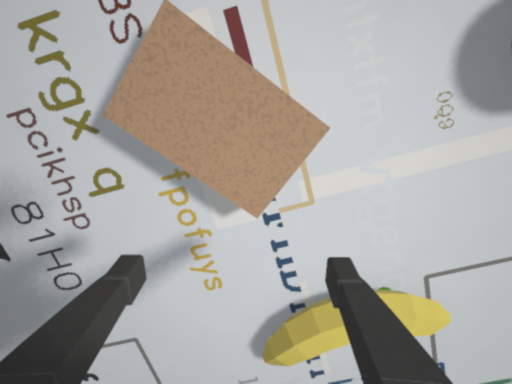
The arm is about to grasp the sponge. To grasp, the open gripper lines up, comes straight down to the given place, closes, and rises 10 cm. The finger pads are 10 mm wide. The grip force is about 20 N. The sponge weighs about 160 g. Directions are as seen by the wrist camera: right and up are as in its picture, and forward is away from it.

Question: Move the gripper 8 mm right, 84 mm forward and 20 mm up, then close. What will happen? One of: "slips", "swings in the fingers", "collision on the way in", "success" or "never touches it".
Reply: slips
